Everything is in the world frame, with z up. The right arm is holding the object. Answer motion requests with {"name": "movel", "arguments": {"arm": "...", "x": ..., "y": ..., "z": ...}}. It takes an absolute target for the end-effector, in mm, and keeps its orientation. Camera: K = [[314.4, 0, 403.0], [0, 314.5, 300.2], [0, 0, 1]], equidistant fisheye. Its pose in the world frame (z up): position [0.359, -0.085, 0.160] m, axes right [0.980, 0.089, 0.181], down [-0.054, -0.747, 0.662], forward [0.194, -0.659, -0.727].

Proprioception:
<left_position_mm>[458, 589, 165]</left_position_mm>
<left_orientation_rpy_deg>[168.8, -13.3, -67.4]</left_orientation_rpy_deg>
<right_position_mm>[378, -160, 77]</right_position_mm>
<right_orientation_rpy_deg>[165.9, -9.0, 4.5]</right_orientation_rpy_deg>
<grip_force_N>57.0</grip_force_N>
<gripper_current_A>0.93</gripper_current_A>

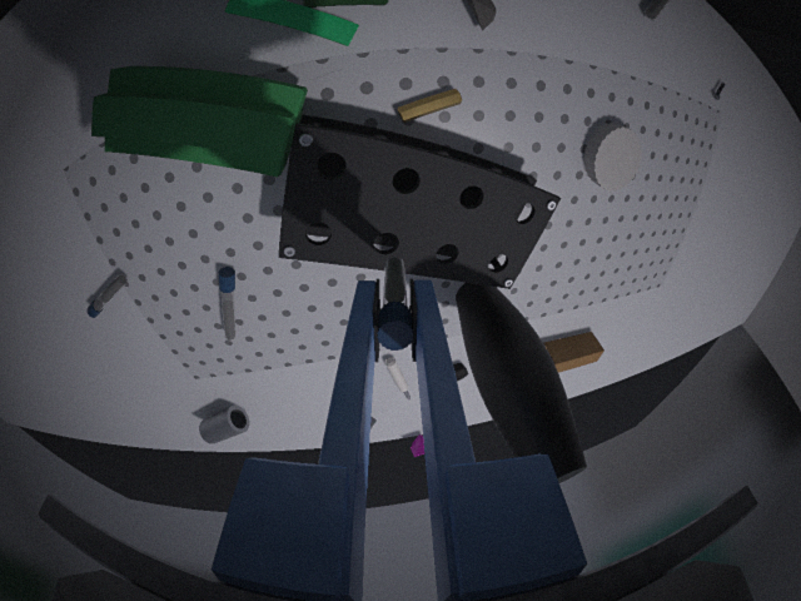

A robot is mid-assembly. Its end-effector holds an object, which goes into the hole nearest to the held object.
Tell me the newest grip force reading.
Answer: 57.0 N

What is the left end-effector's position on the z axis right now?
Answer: 165

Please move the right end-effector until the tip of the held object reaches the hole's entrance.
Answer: {"name": "movel", "arguments": {"arm": "right", "x": 375, "y": -155, "z": 67}}
